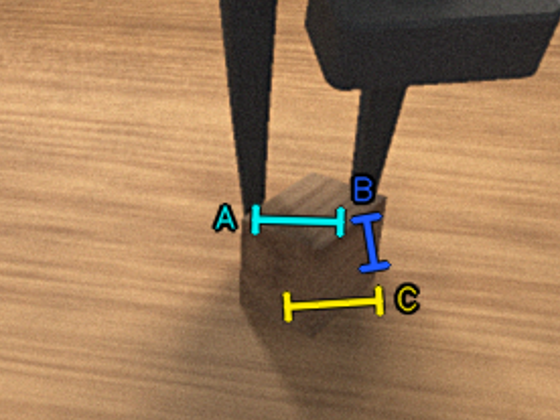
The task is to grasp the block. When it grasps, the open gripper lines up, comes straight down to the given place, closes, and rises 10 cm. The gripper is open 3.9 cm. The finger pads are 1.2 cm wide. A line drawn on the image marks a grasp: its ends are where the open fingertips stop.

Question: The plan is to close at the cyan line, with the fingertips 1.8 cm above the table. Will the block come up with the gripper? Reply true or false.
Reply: false
